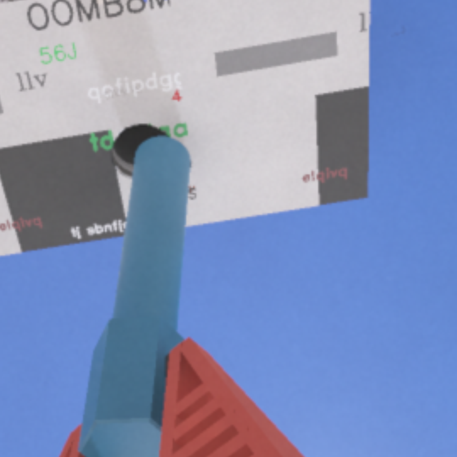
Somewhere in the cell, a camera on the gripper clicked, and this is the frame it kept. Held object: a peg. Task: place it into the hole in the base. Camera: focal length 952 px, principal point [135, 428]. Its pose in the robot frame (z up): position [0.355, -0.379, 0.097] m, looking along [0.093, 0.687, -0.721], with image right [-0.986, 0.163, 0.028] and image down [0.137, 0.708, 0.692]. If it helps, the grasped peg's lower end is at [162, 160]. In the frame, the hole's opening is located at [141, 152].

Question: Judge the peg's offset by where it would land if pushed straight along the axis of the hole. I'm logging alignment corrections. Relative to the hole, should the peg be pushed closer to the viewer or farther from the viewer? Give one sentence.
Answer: It should be pushed closer to the viewer.
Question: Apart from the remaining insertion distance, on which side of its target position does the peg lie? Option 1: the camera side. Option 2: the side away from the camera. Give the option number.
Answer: 2
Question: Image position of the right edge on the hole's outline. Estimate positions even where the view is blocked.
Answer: [171, 149]
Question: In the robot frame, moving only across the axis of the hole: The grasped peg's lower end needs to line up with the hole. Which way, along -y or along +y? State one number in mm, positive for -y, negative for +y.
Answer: +1.8
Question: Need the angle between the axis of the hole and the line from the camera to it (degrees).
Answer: 28
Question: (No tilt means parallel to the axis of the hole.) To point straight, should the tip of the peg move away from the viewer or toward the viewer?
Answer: away
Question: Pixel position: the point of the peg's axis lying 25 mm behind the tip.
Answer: [154, 232]
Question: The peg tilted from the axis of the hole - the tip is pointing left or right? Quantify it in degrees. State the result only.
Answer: 7 degrees right
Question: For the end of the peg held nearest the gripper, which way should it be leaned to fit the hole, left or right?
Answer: right
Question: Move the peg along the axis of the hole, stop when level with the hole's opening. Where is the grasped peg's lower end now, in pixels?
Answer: [162, 156]
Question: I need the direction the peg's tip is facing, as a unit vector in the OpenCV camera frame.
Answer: [0.08, -0.78, 0.62]
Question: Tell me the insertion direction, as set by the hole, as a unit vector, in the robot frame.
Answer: [0.00, 0.00, -1.00]
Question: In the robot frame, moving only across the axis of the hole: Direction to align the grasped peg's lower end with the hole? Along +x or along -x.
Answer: +x
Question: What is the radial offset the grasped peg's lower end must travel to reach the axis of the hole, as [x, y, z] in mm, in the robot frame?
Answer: [4.5, -1.8, 0.0]
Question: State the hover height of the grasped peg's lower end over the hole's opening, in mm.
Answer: 1.8
